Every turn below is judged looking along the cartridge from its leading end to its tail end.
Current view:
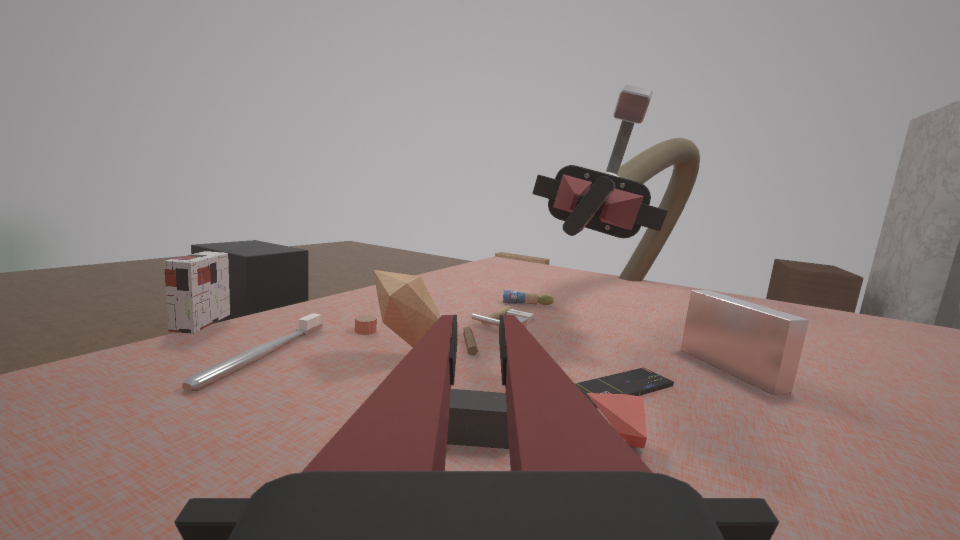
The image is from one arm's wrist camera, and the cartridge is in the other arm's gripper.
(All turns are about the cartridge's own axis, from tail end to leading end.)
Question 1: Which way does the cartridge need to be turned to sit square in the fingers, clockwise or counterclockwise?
Counterclockwise
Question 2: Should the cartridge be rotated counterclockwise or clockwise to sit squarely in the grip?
Counterclockwise
